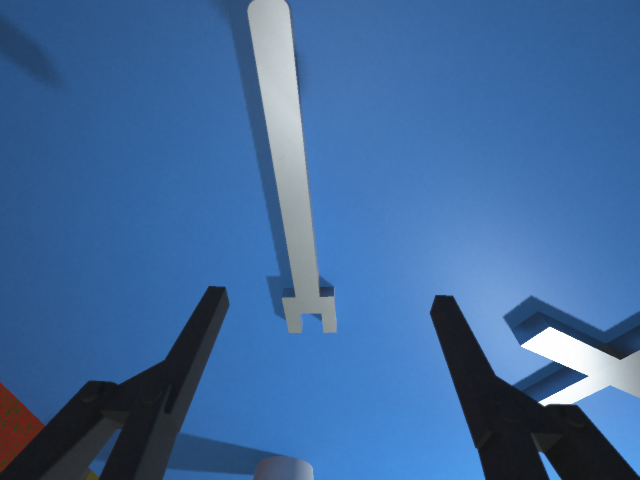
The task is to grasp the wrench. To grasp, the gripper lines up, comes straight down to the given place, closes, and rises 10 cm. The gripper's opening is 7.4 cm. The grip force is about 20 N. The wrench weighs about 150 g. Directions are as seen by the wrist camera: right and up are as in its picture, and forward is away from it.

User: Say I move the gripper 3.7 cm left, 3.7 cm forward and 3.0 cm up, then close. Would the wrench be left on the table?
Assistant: No.

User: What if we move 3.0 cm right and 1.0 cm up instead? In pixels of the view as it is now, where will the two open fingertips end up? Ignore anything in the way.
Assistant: (310, 268) and (516, 276)

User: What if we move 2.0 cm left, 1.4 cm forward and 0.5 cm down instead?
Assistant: (190, 301) and (369, 308)

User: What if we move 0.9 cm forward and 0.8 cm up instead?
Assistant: (235, 271) and (423, 278)

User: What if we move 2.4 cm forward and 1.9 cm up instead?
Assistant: (244, 243) and (411, 249)

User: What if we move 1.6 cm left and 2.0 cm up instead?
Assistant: (184, 242) and (388, 249)

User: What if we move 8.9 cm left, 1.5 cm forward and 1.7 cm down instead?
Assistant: (23, 329) and (199, 337)

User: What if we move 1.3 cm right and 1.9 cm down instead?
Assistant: (262, 347) and (467, 356)
